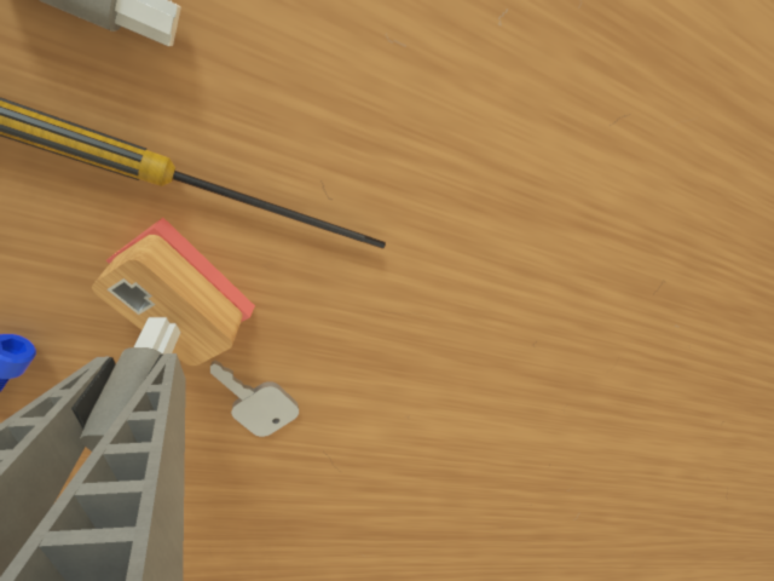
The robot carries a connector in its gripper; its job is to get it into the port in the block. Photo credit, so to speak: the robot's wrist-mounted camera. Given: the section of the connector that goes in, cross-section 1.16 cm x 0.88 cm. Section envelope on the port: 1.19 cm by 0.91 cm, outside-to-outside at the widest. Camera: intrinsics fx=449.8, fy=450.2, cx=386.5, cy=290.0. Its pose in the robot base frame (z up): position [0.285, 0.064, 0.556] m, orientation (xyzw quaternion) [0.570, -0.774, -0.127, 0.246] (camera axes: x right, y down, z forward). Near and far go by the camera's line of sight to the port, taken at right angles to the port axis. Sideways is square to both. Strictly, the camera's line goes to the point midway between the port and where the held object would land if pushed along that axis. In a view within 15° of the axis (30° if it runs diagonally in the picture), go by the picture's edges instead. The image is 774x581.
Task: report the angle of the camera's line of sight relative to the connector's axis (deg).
56
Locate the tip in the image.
(163, 327)
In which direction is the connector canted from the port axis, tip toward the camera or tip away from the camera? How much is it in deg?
8° toward
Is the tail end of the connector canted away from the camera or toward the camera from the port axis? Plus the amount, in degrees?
8° away
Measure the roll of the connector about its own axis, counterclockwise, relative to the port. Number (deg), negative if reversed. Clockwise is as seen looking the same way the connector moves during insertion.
-30
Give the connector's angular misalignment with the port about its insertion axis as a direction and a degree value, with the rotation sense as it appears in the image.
clockwise 30 deg
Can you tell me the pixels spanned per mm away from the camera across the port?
2.0
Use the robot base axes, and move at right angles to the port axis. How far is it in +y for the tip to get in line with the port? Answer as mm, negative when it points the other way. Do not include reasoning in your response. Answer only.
6.7
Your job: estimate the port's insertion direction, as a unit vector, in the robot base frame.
[0.08, -0.24, -0.97]
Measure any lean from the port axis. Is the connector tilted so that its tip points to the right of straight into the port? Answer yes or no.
no
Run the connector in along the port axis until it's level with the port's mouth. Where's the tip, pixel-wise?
(167, 321)
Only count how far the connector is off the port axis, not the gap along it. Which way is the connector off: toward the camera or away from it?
Away from the camera, 3.1 mm.
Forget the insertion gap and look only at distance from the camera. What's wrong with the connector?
Too far from the camera.
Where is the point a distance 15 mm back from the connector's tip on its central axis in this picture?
(148, 360)
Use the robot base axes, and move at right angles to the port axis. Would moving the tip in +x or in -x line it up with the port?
+x
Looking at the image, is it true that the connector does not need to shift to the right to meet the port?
Yes
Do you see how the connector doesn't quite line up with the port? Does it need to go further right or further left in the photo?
It needs to go further left.
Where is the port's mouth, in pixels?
(131, 297)
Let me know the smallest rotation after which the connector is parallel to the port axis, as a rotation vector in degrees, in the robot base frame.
[4, 8, -2]
